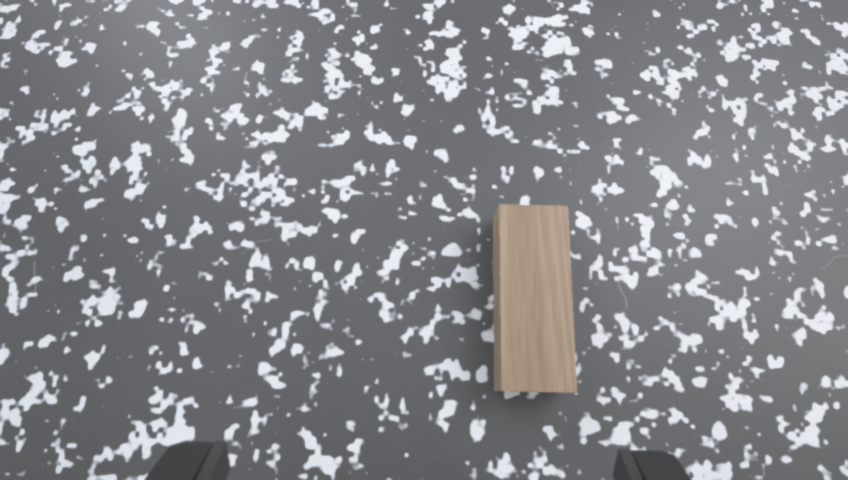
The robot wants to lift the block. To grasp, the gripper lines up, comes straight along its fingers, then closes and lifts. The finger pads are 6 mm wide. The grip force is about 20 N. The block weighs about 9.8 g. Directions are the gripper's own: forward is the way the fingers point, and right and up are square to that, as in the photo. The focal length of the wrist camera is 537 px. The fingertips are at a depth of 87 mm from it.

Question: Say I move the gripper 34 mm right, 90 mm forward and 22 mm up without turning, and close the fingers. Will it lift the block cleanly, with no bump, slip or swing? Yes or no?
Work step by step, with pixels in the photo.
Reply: Open fingertips: (435, 166) and (643, 169)
Their height above the table: 16 mm
Way in: clear.
Between the pads: nothing. They close 6 mm to the side of it.
Answer: No
